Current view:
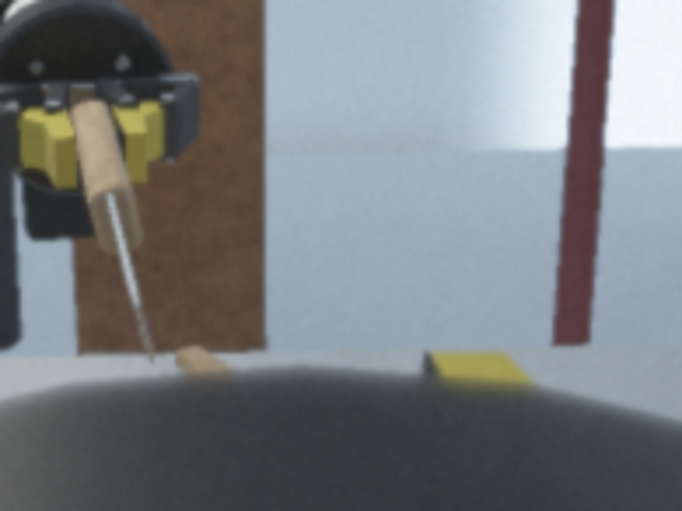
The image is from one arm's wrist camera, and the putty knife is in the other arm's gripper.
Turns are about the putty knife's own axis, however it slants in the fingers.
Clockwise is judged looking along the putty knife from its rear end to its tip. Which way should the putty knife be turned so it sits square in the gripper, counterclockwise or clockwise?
Counterclockwise
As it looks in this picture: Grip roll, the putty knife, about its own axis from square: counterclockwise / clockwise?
Counterclockwise
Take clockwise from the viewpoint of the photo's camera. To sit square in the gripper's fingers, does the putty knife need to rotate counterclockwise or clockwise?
Clockwise
